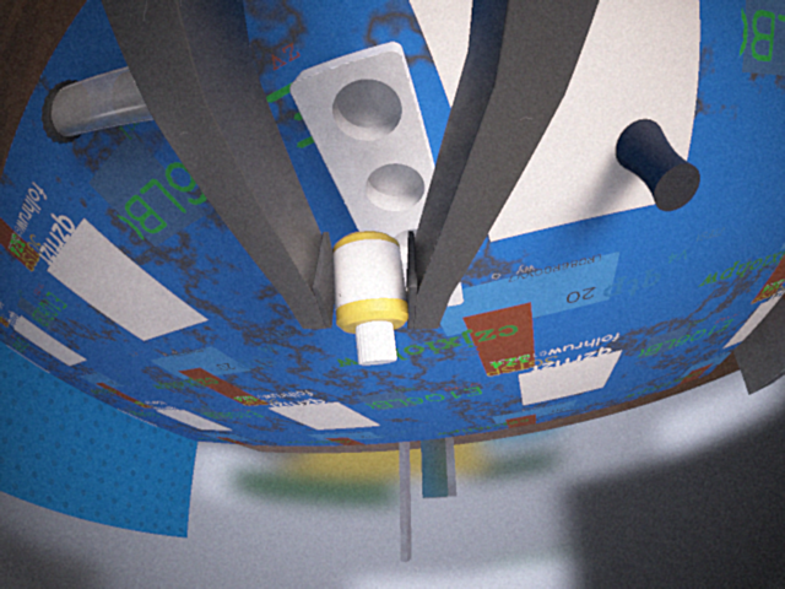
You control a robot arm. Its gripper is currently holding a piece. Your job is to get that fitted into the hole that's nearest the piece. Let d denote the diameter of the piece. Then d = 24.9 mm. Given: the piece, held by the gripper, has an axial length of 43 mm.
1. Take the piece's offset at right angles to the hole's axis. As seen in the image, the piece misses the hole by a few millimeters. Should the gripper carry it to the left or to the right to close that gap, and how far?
To the right, 10.9 mm

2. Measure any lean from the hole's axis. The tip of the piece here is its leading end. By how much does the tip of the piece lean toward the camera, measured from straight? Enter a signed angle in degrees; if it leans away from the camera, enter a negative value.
17°

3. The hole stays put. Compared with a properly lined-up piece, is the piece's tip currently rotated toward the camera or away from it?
The tip is rotated 17° toward the camera.

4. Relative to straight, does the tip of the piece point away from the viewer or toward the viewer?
toward

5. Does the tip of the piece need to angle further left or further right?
Further right

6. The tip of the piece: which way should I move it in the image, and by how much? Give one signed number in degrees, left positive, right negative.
-8°

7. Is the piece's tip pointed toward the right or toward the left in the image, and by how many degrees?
Toward the left, 8°
